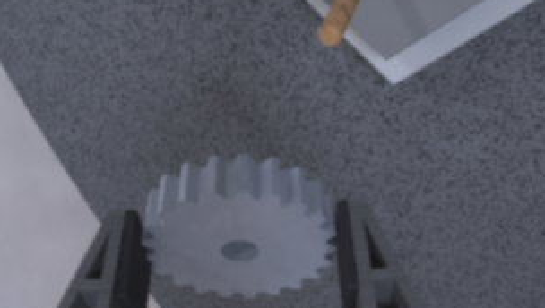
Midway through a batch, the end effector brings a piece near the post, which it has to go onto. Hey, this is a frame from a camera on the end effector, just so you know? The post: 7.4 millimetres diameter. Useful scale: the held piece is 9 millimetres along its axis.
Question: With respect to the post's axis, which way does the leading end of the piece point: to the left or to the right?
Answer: left
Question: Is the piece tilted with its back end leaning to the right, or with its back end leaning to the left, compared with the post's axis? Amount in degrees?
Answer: 20 degrees right
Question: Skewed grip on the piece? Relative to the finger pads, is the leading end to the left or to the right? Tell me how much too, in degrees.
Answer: 0 degrees
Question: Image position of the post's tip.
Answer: (328, 38)
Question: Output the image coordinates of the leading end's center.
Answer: (240, 216)
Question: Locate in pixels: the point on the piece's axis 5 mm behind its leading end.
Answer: (240, 234)
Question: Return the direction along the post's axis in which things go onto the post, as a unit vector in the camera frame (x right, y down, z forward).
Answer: [0.32, -0.60, 0.74]
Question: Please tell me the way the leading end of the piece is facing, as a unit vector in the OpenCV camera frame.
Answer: [-0.05, -0.63, 0.78]
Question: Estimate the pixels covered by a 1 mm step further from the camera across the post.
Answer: 2.5
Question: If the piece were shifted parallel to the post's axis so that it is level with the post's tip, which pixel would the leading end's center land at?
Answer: (328, 35)
